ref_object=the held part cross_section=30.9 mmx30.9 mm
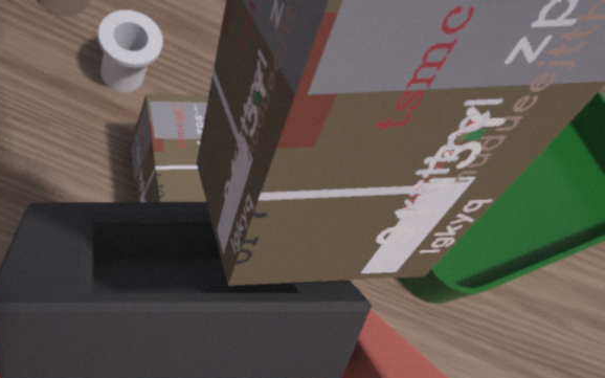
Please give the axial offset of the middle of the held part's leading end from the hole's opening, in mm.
9

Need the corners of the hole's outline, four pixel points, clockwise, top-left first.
(93, 214), (235, 214), (284, 287), (88, 287)

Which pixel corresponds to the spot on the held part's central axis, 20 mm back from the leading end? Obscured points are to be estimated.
(345, 109)

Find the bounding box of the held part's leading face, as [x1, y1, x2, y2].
[200, 162, 412, 284]

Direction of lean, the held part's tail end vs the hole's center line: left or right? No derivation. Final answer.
right

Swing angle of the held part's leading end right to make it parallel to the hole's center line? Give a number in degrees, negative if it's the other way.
5

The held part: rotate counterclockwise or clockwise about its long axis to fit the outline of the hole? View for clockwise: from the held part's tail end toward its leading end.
clockwise

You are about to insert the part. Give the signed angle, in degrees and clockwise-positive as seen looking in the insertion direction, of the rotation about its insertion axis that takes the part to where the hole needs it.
+2°

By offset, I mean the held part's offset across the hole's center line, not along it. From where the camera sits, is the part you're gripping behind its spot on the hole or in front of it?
In front

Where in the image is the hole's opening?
(173, 245)

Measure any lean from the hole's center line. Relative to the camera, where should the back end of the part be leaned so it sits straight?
Away from the camera

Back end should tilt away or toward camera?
away

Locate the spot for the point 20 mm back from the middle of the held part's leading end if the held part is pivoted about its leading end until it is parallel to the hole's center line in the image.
(327, 92)

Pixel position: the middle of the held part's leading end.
(295, 216)

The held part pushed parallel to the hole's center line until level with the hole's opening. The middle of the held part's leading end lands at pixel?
(283, 263)
